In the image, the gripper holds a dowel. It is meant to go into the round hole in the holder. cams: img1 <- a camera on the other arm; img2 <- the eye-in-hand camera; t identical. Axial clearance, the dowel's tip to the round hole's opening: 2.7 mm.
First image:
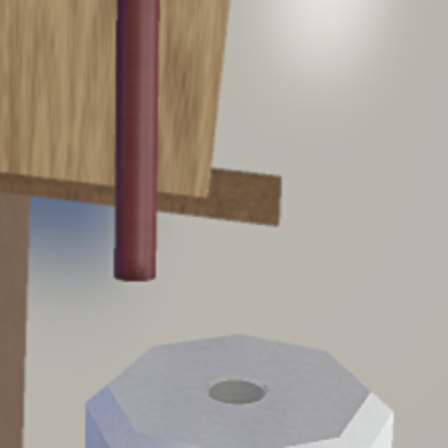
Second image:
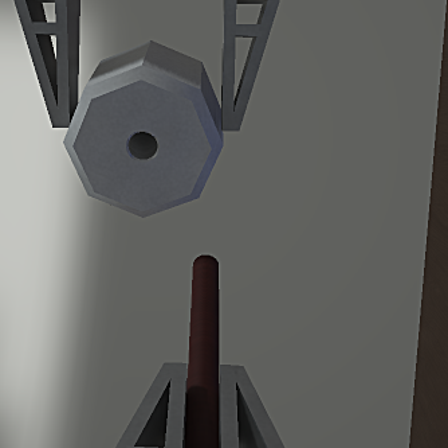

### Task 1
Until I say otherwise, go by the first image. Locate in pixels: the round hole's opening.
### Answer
(236, 389)

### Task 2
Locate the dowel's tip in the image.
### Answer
(135, 277)

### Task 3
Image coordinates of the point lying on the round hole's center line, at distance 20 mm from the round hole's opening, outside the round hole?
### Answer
(239, 207)

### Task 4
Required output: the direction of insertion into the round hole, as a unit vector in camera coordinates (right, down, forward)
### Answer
[-0.01, 0.97, 0.24]

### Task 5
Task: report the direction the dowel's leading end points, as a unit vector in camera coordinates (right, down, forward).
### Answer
[-0.02, 0.99, 0.12]

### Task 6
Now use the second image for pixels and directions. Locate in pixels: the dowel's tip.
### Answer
(205, 265)

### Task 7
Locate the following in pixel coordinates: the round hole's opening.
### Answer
(142, 146)

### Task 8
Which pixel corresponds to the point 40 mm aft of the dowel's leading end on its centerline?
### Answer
(202, 414)

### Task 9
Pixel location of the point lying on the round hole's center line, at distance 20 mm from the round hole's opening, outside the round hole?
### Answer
(133, 184)

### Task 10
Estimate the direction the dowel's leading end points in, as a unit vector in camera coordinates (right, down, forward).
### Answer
[0.07, -0.44, 0.90]

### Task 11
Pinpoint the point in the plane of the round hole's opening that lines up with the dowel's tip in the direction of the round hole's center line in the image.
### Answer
(205, 259)

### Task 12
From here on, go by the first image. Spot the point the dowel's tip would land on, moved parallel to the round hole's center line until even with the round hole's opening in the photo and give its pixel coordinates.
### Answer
(135, 296)

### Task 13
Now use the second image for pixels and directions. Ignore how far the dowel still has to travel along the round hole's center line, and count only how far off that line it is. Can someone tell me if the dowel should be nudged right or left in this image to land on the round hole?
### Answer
It should be nudged left.

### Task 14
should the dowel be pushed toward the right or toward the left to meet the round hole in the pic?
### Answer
toward the left

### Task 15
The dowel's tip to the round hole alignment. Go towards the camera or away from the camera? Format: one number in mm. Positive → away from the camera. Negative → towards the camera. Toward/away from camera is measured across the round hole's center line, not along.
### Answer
-23.2

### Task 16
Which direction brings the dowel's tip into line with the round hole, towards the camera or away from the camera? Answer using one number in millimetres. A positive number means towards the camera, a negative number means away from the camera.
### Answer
23.2

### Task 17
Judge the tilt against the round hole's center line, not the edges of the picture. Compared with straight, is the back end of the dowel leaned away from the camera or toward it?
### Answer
Away from the camera

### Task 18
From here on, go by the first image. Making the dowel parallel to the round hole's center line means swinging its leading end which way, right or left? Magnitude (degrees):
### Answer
right, 0.6°
